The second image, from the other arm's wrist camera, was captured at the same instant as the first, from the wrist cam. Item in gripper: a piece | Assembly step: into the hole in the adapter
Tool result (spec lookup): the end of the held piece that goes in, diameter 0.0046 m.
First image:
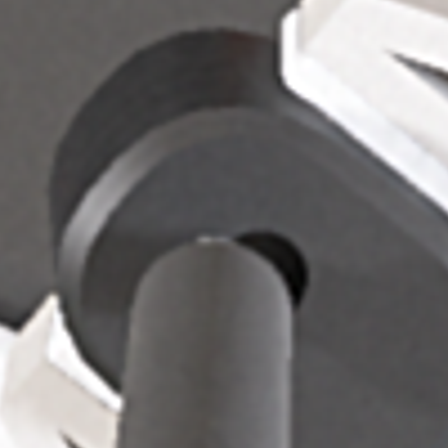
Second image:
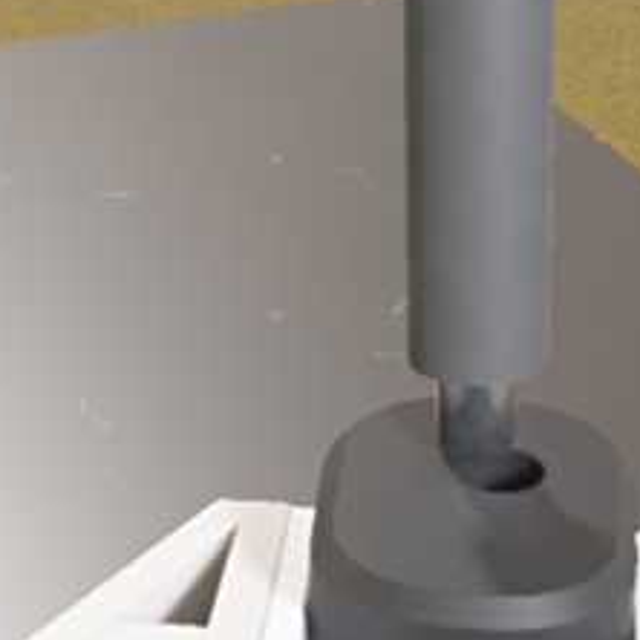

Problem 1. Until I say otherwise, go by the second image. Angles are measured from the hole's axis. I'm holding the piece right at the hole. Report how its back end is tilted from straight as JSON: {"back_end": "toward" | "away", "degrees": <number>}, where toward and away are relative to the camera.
{"back_end": "away", "degrees": 4}
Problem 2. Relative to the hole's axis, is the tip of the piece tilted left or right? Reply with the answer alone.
right
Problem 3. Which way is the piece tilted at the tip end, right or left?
Right
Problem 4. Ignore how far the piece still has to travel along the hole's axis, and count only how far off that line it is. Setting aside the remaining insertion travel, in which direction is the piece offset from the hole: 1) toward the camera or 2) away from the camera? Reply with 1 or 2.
2
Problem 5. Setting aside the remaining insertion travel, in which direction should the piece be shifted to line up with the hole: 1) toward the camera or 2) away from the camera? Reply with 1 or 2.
1
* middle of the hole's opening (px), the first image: (259, 278)
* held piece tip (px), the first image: (215, 278)
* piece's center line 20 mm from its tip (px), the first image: (203, 422)
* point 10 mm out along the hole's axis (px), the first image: (274, 345)
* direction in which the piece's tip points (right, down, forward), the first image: [0.03, -0.35, 0.94]
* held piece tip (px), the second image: (477, 445)
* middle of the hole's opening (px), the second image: (500, 469)
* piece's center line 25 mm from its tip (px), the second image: (479, 21)
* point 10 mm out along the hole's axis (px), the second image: (512, 311)
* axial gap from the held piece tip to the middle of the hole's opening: 0.4 mm
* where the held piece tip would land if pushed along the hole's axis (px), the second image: (477, 451)
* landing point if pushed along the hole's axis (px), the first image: (214, 275)
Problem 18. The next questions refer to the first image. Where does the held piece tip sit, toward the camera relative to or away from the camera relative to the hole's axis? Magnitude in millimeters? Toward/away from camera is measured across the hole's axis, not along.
toward, 0.6 mm
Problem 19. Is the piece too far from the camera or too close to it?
Too close to the camera, by 0.6 mm.
